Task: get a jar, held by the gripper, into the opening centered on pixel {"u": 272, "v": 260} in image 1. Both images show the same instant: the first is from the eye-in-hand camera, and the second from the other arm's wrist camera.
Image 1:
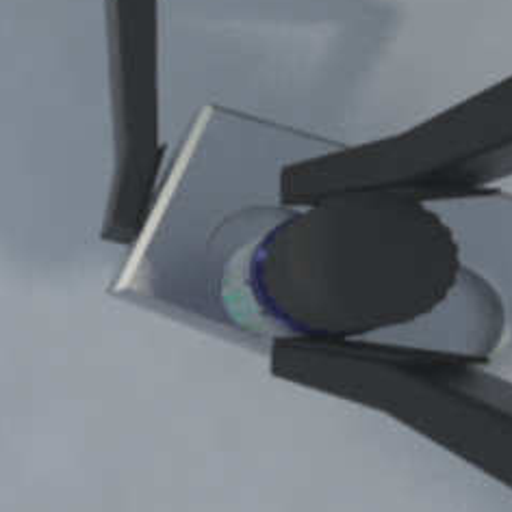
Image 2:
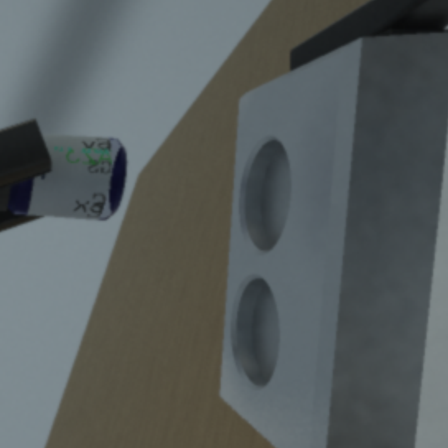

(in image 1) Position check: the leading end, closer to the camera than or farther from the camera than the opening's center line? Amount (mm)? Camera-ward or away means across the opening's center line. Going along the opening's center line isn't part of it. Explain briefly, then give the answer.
Image 1: leading end at (280, 291), opening at (272, 260)
Image 2: leading end at (117, 180), opening at (262, 196)
Let g be the gap along the axis, d the offset away from image 1's camera, and s the offset downward in image 1
s ≈ 7.0 mm
In image 1 it looks -0.3 mm out along the axis: 0.32 g + 0.95 d - 0.05 s = -0.3
In image 2 it looks 32.6 mm out along the axis: 0.93 g - 0.21 d + 0.29 s = 32.6
Solving: g = 30.6 mm, d = -10.2 mm
So: 10.2 mm closer

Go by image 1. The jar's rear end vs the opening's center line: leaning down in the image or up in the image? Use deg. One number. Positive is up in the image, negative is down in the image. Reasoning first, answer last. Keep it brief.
Leading end at (280, 291)
30 mm back along its center line: (341, 268)
If it were straight, that would be at (353, 283)
The difference has a component of 16.4 px up in the image
At about 6.11 px/mm, that's 16.4 / 6.11 = 2.7 mm
Its rear end leans asin(2.7 / 30) = 5° that way, so its leading end points down in the image
So: 5

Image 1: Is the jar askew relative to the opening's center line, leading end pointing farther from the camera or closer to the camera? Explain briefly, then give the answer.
If it were straight, the jar would be seen about 19° from end-on
It's seen about 17° from end-on
Its rear end leans 19 - 17 = 2° closer to the camera, so its leading end points farther from the camera
So: farther

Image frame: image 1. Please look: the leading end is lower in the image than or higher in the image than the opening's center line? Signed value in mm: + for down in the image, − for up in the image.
7.0
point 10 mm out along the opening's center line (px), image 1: (289, 256)
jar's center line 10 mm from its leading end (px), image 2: (79, 177)
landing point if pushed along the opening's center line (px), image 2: (244, 179)
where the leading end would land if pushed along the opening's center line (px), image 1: (229, 296)

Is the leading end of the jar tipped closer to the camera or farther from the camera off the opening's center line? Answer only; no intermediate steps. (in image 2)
farther

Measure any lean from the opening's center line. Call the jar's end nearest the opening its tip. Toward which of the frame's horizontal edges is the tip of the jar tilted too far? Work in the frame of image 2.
Toward the bottom edge

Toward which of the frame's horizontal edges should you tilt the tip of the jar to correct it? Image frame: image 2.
Toward the top edge
